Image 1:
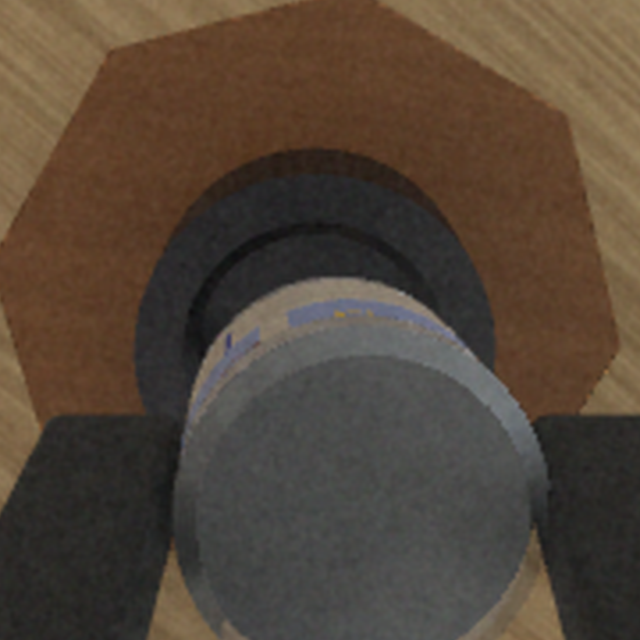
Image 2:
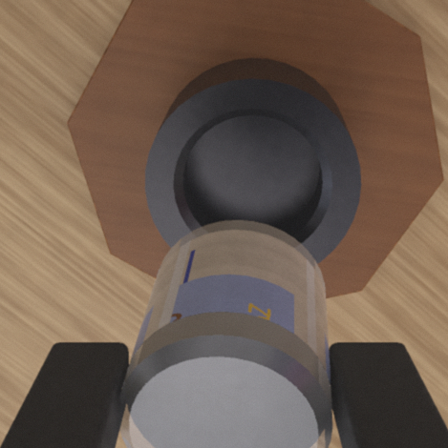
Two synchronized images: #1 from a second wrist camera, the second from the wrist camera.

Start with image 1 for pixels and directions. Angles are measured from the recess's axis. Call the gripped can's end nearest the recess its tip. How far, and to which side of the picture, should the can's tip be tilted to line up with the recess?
2° to the right

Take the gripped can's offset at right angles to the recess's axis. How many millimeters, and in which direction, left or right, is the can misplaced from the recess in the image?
1.6 mm, right

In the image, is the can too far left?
No

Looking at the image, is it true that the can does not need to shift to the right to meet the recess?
Yes

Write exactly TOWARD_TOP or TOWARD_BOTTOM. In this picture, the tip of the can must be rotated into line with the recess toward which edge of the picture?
TOWARD_TOP

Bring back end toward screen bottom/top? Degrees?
Toward screen bottom, 6°

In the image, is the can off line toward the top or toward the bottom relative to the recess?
Toward the top
